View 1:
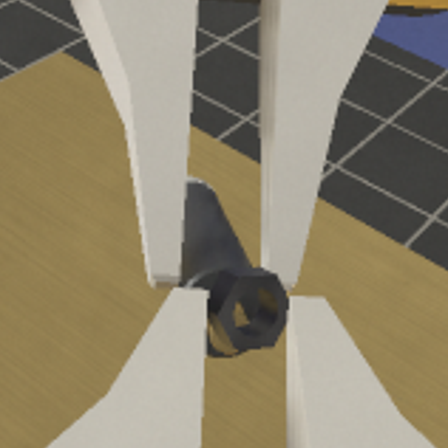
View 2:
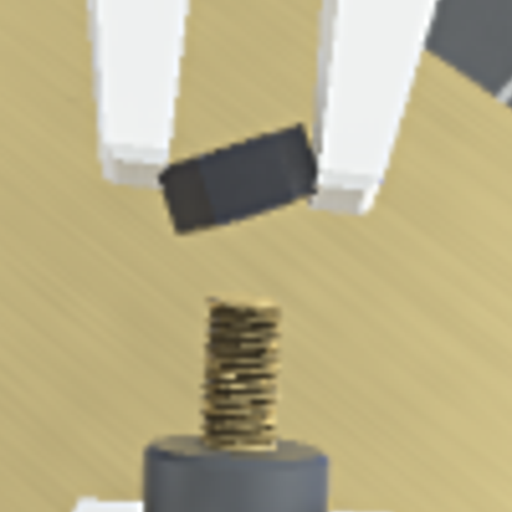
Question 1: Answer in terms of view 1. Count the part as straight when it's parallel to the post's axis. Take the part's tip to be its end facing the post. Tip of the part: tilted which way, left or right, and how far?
18.9° to the left
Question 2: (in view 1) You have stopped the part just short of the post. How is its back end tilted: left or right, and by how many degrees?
Right, 18.9°
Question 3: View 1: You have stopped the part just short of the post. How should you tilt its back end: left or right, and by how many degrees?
Left, 18.9°
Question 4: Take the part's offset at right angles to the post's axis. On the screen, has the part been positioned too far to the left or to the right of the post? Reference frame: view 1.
It has been positioned too far to the right.
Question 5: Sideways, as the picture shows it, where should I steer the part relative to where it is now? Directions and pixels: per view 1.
Further left
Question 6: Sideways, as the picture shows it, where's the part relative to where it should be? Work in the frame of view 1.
Too far right
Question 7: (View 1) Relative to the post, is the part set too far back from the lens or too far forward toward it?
Too far forward toward the lens, 5.3 mm.
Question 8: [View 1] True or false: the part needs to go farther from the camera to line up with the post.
True
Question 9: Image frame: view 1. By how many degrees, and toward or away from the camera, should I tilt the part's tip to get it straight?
8.2 degrees, away from the camera.
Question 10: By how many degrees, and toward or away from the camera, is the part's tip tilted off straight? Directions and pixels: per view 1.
8.2 degrees, toward the camera.
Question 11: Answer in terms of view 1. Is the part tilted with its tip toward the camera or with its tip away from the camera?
It's tilted 8.2° with its tip toward the camera.
